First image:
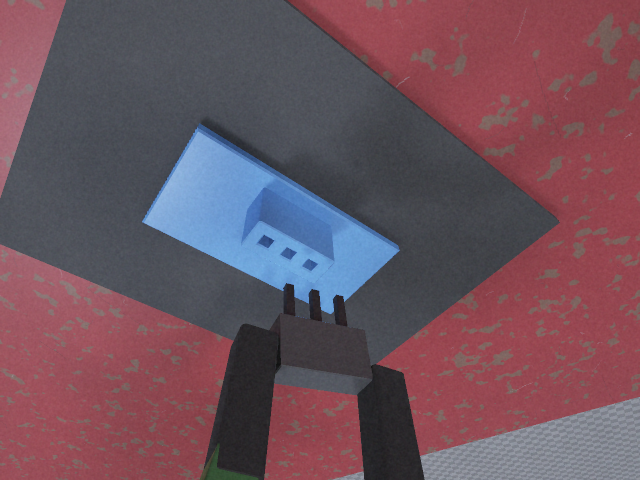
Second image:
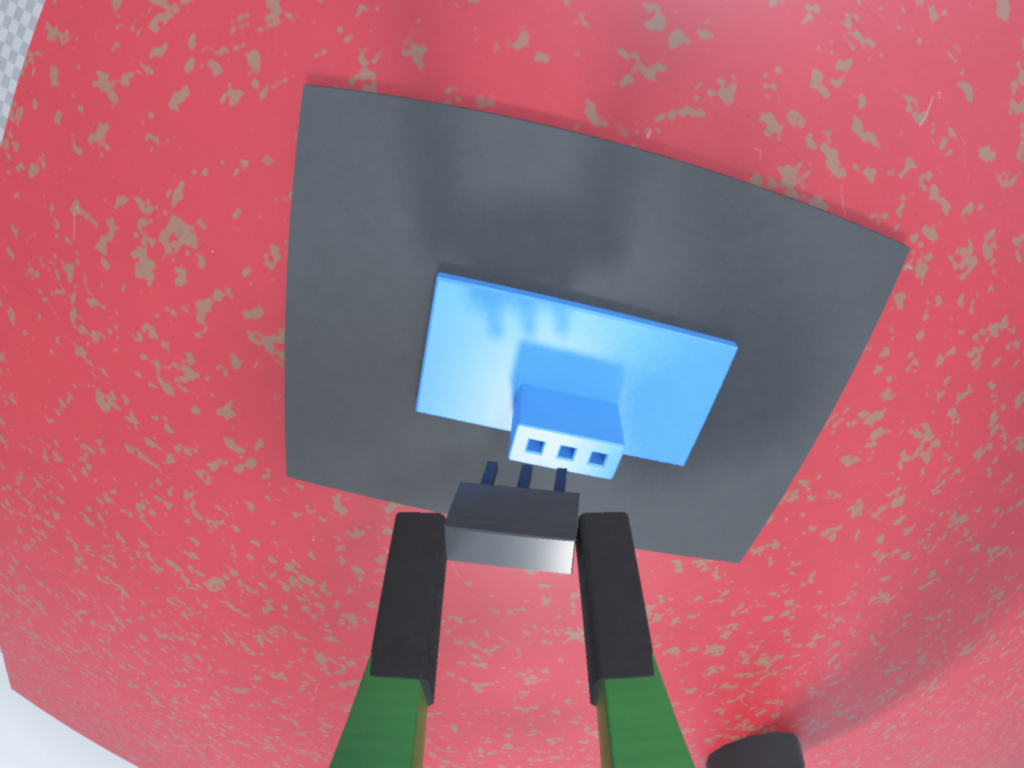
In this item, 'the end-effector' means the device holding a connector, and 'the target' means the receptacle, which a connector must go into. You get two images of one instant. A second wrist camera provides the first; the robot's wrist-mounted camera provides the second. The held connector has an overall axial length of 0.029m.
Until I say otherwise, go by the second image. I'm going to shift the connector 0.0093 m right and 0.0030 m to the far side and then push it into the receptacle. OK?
No. Swing the connector's rear end 5° right and 5° to the far side, pivoting on its leading end. Twist it 12° clockwise, as seen from its rear end. Then make that move, and push it straight in.
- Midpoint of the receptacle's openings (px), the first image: (288, 254)
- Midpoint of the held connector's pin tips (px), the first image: (313, 292)
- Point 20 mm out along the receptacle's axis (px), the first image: (286, 302)
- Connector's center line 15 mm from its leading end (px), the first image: (317, 335)
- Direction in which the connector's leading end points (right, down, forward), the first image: [-0.07, -0.72, 0.69]
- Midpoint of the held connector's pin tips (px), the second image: (527, 469)
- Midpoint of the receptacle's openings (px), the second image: (566, 453)
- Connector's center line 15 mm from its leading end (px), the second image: (518, 508)
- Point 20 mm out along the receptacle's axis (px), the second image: (568, 509)
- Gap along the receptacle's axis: 0.0098 m
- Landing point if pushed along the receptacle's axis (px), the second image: (528, 443)
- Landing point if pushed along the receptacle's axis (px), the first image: (313, 270)
